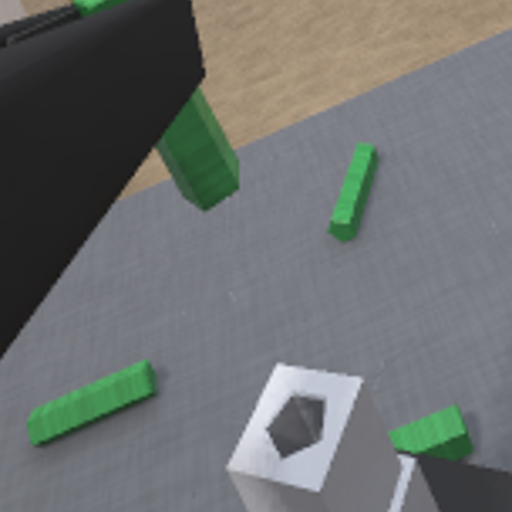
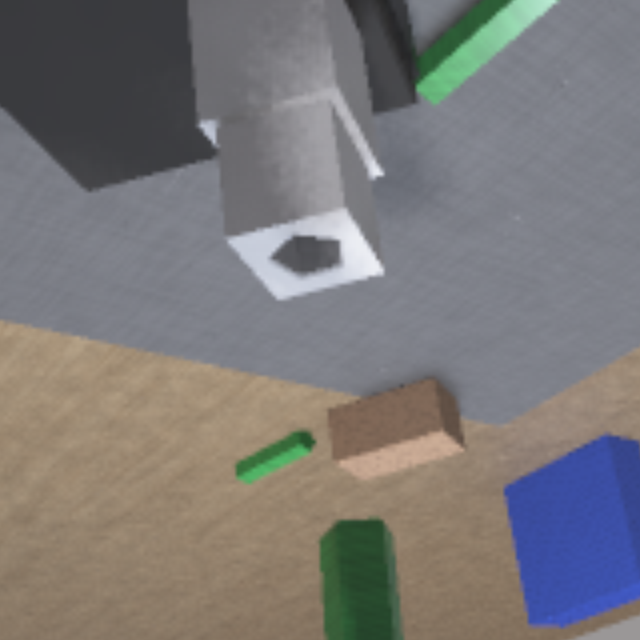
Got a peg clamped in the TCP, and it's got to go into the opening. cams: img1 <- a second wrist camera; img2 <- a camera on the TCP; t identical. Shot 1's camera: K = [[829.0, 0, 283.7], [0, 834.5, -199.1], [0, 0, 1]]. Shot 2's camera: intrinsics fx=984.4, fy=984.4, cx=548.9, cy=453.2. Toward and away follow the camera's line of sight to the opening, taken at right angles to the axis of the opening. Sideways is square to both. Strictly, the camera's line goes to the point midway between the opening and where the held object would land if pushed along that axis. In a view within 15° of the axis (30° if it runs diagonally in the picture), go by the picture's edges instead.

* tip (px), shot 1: (215, 186)
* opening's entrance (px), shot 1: (296, 422)
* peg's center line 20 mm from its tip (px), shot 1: (167, 98)
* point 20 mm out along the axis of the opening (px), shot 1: (255, 335)
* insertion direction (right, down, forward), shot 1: [0.37, 0.91, 0.19]
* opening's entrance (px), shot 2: (309, 256)
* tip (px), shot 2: (356, 530)
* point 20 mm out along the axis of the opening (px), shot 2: (323, 363)
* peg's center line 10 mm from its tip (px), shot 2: (361, 592)
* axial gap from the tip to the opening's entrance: 46.3 mm
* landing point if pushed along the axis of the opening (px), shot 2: (323, 275)
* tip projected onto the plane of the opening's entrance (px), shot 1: (310, 390)
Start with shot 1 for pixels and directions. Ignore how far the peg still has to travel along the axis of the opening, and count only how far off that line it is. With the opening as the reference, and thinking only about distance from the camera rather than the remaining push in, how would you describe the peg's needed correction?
Closer to the camera
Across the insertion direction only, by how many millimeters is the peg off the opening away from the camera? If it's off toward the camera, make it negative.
+4.1 mm
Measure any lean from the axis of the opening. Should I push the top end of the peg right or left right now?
Right
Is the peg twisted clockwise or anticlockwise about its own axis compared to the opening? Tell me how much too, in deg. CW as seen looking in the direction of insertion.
13 degrees anticlockwise
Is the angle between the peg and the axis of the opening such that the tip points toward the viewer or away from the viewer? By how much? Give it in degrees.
4 degrees away
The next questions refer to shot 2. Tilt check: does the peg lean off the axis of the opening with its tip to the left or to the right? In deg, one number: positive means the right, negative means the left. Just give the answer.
3
